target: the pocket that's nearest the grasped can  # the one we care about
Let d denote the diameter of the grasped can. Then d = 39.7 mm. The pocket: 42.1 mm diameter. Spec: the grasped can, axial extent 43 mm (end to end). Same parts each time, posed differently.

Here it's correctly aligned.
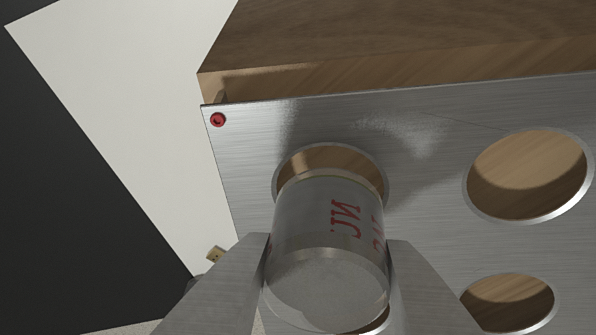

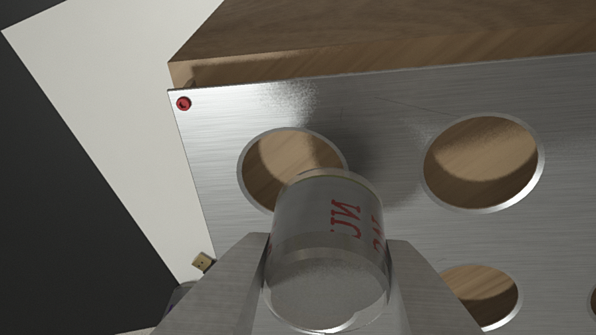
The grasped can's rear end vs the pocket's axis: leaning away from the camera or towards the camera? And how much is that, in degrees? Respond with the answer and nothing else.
3° away
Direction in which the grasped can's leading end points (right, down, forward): [0.08, -0.59, 0.81]

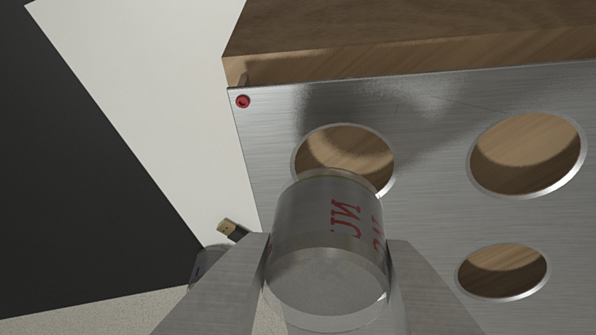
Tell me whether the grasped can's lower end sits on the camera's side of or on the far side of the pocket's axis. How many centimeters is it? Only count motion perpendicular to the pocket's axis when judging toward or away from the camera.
0.38 cm to the camera's side
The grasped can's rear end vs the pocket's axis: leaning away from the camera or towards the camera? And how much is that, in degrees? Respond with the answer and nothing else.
3° towards
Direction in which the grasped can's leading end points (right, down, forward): [0.08, -0.59, 0.81]

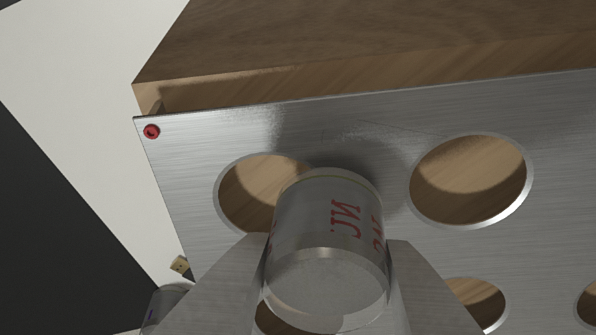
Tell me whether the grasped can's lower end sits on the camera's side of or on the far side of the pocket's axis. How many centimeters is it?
0.16 cm to the camera's side
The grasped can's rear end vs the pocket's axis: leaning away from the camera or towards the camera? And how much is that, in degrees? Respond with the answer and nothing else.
0°
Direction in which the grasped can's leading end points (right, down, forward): [0.08, -0.59, 0.81]

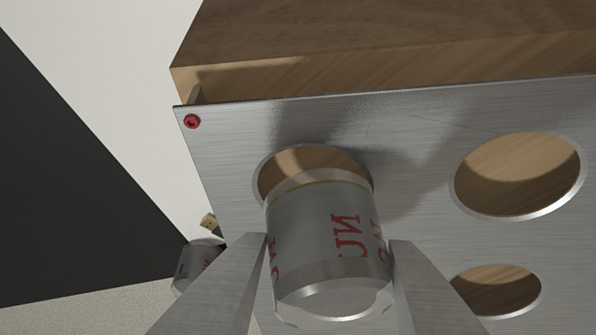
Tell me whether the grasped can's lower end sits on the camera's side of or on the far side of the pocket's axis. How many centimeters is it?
0.15 cm to the camera's side
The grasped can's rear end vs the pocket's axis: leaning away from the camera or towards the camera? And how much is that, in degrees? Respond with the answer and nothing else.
10° away
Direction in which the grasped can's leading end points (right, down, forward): [-0.13, -0.80, 0.59]
